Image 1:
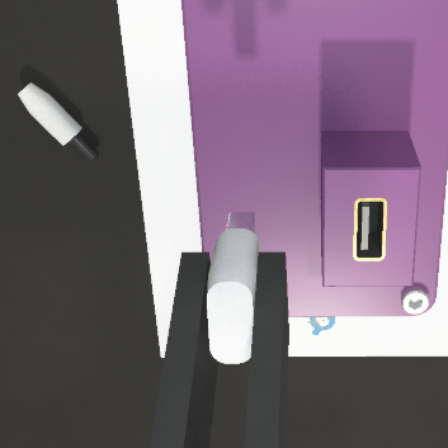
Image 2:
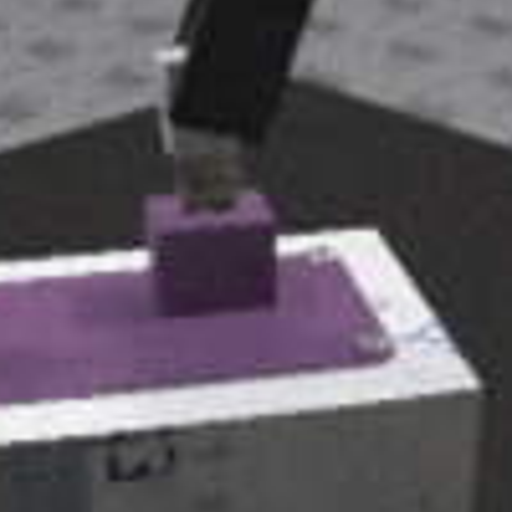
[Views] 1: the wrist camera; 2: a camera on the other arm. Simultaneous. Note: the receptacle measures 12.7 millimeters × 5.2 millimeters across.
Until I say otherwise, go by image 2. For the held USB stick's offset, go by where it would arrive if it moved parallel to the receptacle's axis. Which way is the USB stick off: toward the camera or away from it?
Toward the camera, 24.4 mm.
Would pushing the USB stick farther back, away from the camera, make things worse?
No
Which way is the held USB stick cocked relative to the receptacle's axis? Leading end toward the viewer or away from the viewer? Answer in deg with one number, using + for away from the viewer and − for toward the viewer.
0
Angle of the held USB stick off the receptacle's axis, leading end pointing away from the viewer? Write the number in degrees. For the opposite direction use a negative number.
0
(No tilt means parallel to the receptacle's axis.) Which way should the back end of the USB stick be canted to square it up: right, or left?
It should be canted right.
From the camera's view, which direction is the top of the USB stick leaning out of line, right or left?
Left
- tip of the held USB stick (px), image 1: (243, 242)
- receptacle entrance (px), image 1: (369, 230)
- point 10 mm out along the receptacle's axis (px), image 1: (373, 253)
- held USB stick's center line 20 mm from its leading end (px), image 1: (236, 287)
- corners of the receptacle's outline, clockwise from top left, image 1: (357, 201), (384, 200), (381, 258), (356, 258)
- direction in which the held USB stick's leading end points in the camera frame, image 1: [-0.04, -0.38, 0.92]
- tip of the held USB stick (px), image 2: (210, 201)
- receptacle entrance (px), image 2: (209, 208)
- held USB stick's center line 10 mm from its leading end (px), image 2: (204, 156)
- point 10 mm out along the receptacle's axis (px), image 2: (208, 167)
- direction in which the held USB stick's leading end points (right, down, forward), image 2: [0.12, 0.92, 0.36]
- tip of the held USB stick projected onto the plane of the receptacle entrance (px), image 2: (212, 255)
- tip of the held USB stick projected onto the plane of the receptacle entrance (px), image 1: (247, 214)
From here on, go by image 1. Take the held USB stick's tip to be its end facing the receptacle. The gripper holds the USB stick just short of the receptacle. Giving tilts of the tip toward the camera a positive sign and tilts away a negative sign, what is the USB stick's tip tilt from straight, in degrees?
-6°
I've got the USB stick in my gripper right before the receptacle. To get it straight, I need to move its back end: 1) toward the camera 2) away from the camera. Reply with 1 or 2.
2
